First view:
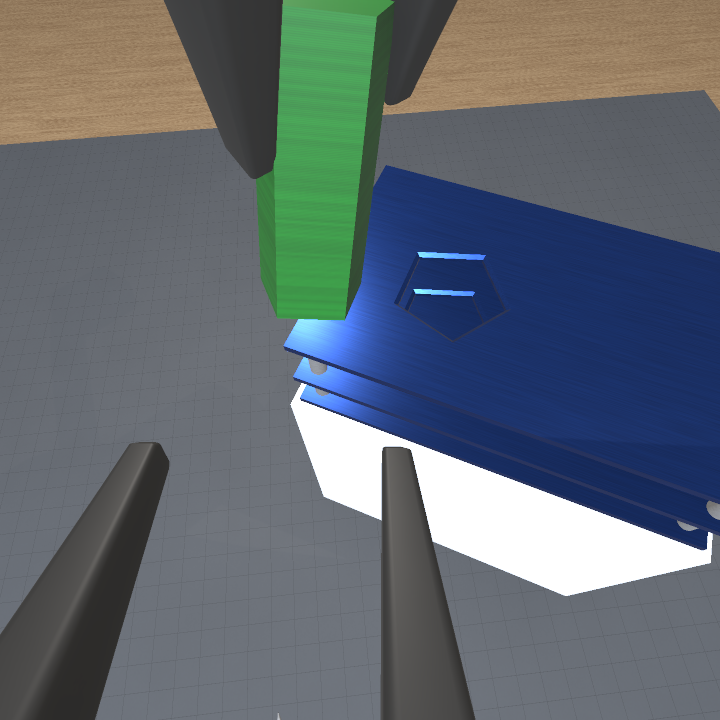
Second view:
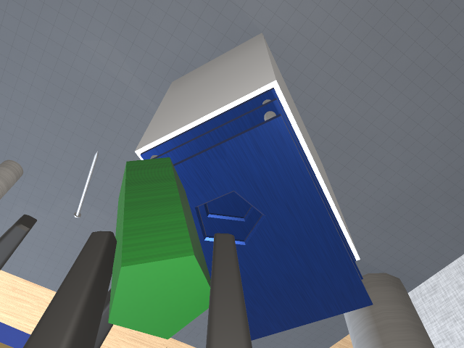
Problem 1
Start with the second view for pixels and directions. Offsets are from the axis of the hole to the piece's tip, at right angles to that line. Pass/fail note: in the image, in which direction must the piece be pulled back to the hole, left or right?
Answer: Right
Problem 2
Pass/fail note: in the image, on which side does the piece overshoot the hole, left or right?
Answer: Left
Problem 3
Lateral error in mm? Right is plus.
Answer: -34.3 mm
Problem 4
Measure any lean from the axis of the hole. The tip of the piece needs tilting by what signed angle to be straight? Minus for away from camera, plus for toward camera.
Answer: +10°
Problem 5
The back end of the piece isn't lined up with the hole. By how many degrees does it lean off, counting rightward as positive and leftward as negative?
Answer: +14°
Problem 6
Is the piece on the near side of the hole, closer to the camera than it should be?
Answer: Yes
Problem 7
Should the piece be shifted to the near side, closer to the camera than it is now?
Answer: No
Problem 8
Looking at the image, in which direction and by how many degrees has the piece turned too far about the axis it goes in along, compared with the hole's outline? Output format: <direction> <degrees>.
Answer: clockwise 28
